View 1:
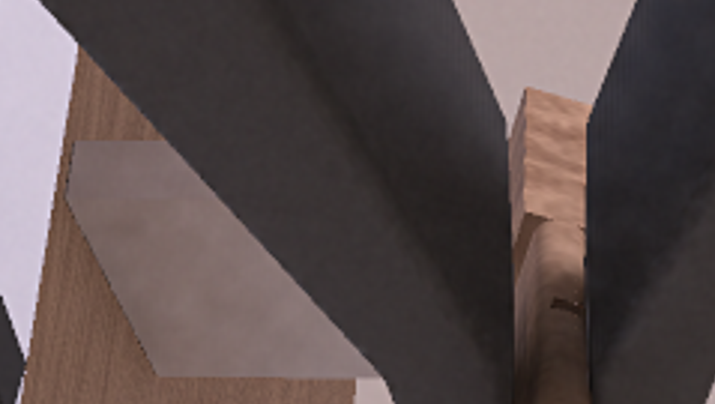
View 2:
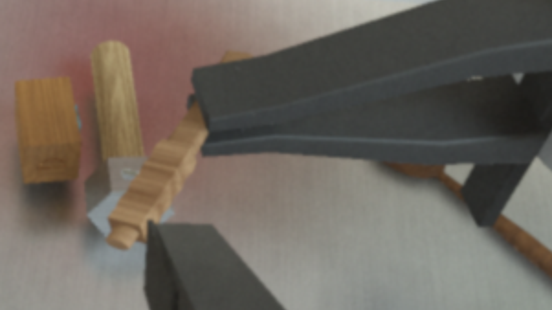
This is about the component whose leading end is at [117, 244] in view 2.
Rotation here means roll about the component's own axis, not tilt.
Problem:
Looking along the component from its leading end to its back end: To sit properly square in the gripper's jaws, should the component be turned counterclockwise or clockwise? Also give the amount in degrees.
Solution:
clockwise, 17.7°
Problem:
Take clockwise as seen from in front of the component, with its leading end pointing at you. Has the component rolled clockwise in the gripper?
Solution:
no
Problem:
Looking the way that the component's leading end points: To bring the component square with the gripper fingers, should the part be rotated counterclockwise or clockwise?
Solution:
counterclockwise
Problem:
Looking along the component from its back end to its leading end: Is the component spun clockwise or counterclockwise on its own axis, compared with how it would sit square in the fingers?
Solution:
clockwise
